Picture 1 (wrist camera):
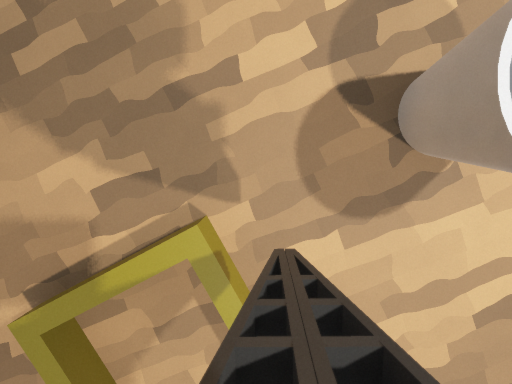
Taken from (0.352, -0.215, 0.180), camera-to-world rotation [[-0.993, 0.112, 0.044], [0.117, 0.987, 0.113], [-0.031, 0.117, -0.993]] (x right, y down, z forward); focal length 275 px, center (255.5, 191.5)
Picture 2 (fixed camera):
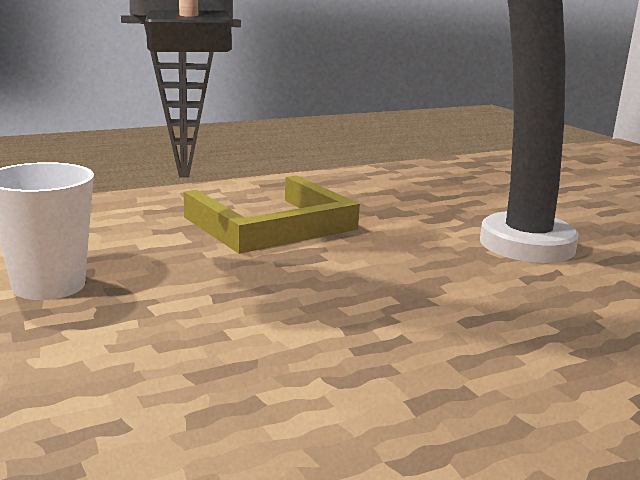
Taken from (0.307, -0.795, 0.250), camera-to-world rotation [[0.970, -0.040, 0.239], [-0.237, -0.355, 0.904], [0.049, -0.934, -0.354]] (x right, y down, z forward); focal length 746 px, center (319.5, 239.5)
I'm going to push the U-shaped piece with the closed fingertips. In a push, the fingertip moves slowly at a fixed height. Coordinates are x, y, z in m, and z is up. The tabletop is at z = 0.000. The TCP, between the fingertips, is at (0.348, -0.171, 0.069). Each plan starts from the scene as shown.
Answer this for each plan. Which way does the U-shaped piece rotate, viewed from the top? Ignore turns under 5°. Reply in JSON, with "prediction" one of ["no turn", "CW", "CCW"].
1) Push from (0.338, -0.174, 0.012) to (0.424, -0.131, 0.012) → {"prediction": "no turn"}
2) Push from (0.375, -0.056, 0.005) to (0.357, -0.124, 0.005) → {"prediction": "CCW"}
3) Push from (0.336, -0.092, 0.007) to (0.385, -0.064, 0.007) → {"prediction": "CW"}
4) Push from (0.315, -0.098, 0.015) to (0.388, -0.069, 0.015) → {"prediction": "CW"}
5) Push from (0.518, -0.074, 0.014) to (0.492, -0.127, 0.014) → {"prediction": "CW"}
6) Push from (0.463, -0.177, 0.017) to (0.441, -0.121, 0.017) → {"prediction": "no turn"}
